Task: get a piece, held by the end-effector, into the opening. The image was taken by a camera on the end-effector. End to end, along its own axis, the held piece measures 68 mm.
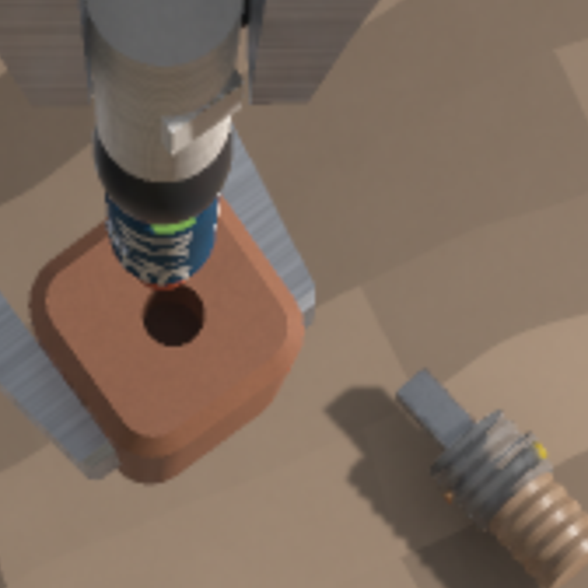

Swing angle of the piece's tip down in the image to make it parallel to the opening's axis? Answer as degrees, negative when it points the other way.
-4

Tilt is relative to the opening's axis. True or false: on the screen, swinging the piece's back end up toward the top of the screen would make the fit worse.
True

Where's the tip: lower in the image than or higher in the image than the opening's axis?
higher
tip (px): (162, 262)
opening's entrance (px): (173, 314)
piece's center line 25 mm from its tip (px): (162, 186)
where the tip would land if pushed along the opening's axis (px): (160, 287)
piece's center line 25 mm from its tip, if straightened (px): (166, 203)
